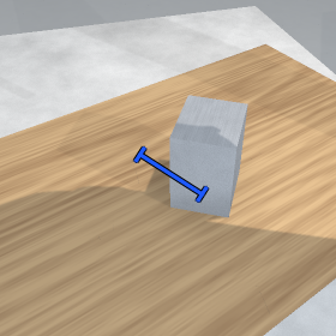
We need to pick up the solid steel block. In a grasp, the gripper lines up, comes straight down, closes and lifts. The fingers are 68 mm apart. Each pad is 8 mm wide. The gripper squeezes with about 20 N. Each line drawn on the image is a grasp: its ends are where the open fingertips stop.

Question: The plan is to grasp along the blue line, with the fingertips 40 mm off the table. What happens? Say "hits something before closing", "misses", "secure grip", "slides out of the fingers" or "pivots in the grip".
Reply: slides out of the fingers
